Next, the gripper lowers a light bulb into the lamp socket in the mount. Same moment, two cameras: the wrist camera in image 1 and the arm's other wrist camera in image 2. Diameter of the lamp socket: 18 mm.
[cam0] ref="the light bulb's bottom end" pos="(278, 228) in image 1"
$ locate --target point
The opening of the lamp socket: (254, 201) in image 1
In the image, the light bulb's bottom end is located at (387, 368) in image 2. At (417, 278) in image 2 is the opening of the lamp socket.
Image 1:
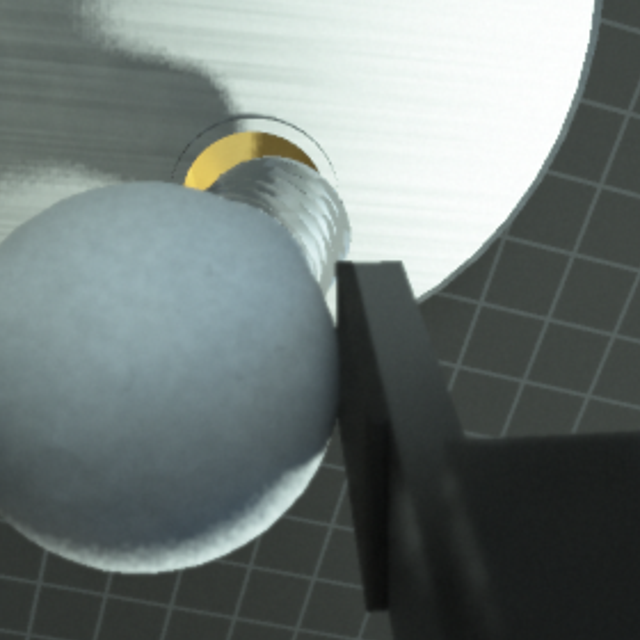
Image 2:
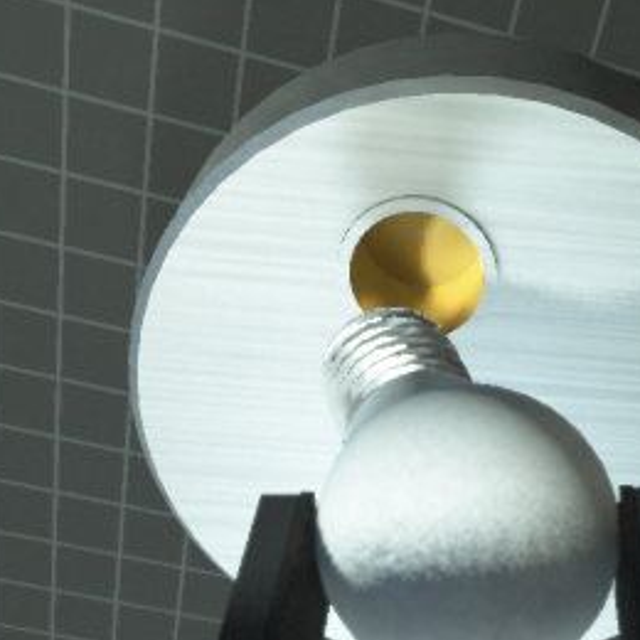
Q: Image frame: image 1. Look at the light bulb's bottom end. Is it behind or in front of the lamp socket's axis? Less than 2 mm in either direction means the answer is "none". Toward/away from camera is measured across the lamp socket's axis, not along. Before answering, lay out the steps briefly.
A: Image 1: leading end at (278, 228), lamp socket at (254, 201)
Image 2: leading end at (387, 368), lamp socket at (417, 278)
Let g be the gap along the axis, d the offset away from image 1's camera, and s the offset to the right in image 1
s ≈ 2.8 mm
In image 1 it looks 2.9 mm out along the axis: 0.31 g + 0.95 d - 0.03 s = 2.9
In image 2 it looks 11.1 mm out along the axis: 0.41 g - 0.9 d + 0.14 s = 11.1
Solving: g = 19.2 mm, d = -3.1 mm
Answer: in front

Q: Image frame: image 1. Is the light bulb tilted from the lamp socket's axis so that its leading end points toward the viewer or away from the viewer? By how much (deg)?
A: 0°

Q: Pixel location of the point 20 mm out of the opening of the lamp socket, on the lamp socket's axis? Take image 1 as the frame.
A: (253, 259)

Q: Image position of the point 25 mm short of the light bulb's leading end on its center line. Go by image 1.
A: (198, 319)

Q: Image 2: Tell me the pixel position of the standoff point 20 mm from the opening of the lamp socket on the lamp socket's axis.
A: (408, 348)

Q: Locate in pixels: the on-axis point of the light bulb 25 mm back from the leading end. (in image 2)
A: (440, 478)

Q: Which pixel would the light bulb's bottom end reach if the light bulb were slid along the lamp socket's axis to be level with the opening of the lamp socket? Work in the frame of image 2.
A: (397, 300)

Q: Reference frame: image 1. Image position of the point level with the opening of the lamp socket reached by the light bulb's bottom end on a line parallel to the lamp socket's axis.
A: (276, 177)
